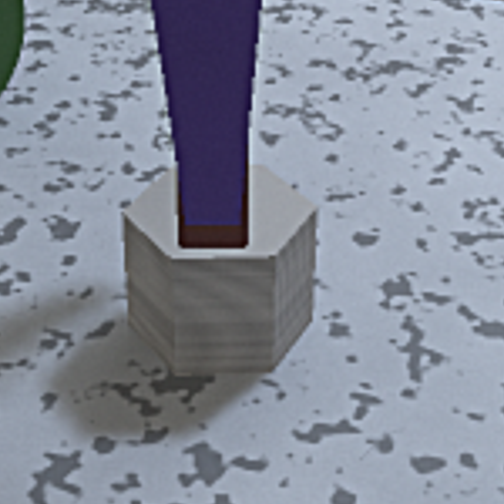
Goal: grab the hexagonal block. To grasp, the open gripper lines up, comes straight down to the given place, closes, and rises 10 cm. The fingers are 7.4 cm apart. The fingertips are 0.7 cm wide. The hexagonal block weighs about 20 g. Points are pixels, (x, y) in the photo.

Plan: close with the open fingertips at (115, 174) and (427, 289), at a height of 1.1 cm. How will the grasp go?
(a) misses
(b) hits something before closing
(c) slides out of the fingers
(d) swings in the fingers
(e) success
c
